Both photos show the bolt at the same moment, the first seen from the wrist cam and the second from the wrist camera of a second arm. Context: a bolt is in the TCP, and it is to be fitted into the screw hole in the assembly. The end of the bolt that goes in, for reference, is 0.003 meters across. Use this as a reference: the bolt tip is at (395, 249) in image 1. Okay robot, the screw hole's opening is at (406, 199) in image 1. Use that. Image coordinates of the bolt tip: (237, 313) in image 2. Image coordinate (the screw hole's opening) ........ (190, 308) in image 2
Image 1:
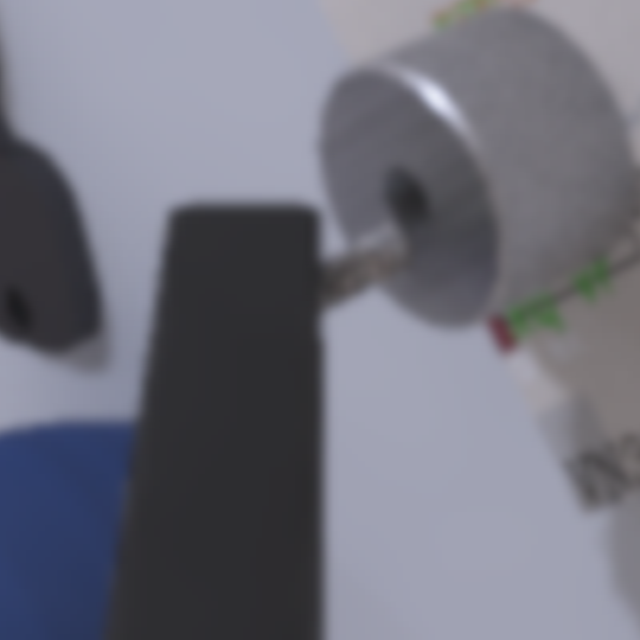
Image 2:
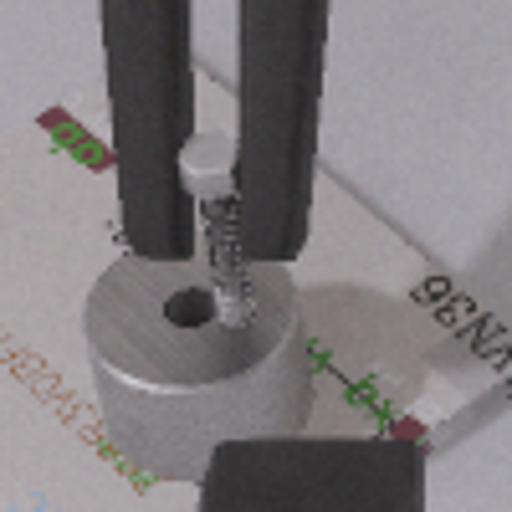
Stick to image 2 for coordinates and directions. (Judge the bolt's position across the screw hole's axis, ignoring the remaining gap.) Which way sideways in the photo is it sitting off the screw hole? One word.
right

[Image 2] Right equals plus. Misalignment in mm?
4 mm

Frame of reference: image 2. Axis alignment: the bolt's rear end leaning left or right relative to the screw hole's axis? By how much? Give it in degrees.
0°

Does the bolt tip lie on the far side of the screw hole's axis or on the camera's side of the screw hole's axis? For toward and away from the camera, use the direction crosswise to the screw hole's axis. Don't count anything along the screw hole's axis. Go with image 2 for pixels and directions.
Camera's side

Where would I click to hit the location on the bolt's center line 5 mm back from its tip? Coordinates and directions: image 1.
(337, 279)

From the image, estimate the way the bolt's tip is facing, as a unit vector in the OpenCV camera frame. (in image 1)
[0.72, -0.34, 0.61]

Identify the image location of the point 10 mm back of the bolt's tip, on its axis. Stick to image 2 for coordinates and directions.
(221, 221)

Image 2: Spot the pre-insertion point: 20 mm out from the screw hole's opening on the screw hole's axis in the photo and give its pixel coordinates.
(156, 126)

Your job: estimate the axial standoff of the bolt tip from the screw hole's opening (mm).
0

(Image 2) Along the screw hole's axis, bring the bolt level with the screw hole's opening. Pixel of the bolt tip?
(238, 315)

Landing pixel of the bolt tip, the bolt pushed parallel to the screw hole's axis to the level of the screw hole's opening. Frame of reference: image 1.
(398, 247)
